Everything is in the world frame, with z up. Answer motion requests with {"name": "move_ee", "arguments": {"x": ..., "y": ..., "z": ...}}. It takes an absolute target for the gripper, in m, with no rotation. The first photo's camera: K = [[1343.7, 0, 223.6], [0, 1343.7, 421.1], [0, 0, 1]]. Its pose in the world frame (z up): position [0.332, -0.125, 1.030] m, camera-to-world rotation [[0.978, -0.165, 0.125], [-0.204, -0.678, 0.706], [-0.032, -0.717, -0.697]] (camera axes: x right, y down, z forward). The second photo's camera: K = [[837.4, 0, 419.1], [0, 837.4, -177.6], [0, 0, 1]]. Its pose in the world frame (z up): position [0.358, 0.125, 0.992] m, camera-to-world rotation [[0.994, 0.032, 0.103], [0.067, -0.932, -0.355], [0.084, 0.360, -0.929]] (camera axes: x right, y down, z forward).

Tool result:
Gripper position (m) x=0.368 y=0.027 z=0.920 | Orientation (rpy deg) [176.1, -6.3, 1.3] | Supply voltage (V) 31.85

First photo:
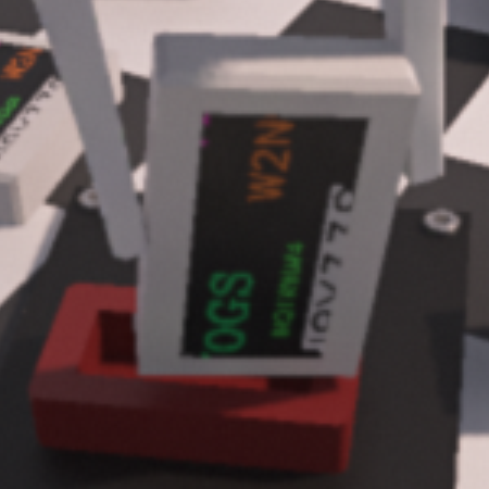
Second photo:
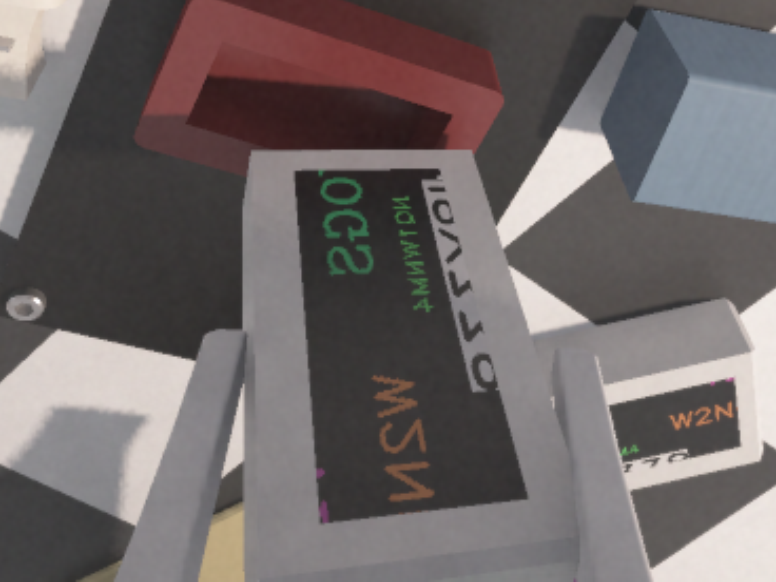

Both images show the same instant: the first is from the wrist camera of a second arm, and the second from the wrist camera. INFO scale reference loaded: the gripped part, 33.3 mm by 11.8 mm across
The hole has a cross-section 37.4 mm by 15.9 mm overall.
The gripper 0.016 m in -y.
{"name": "move_ee", "arguments": {"x": 0.368, "y": 0.011, "z": 0.920}}

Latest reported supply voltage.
31.85 V
